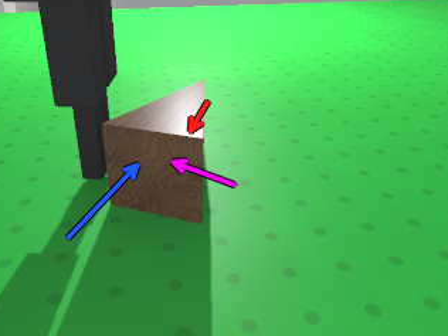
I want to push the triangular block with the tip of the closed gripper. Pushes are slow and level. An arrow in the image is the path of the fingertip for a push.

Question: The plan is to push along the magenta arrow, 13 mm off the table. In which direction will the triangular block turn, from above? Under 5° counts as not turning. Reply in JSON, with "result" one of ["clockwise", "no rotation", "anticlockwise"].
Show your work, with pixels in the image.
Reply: The push goes from [234, 184] to [173, 162].
In the image, it goes mostly left.
The center of mass is at [173, 150]. Projected to the push's height, it's at [173, 165].
The push's line passes through the center of mass.
Pushing left, through the center of mass, slides it with almost no turn.
Answer: {"result": "no rotation"}
